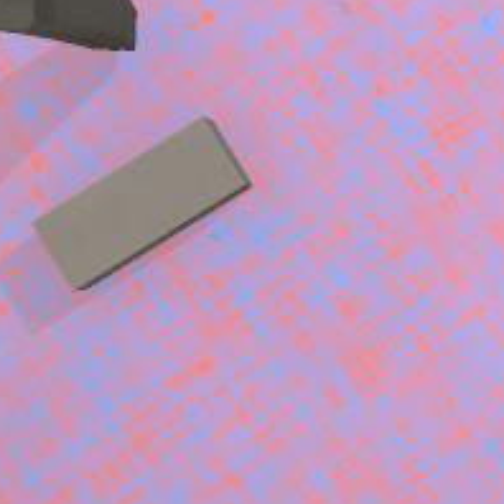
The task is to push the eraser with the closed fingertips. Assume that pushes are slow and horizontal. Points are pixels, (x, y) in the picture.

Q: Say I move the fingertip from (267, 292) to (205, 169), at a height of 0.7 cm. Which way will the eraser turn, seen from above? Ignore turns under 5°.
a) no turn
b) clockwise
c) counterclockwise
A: c
